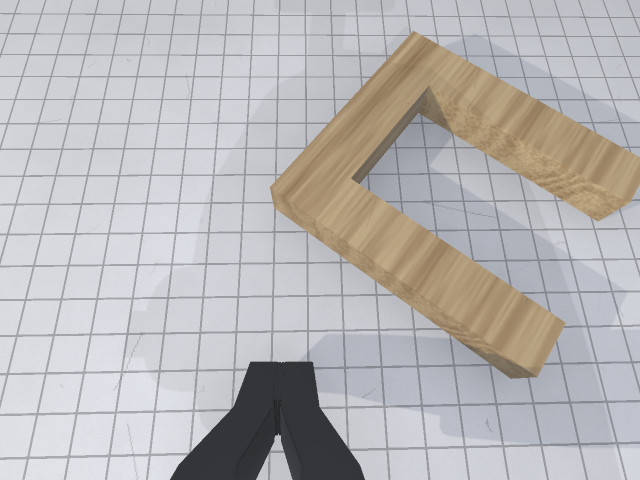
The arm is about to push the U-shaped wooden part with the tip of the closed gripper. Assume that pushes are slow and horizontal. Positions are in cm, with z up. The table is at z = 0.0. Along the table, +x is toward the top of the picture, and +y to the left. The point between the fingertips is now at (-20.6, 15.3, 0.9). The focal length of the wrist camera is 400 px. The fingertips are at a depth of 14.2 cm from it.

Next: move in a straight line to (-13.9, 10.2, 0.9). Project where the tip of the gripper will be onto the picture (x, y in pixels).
(410, 207)

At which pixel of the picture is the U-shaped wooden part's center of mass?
(437, 174)

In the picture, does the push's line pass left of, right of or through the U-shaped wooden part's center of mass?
Through it

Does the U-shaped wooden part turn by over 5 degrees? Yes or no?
No

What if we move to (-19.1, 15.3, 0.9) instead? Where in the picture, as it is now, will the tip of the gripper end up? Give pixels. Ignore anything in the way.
(283, 335)

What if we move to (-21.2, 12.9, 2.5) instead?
(355, 397)
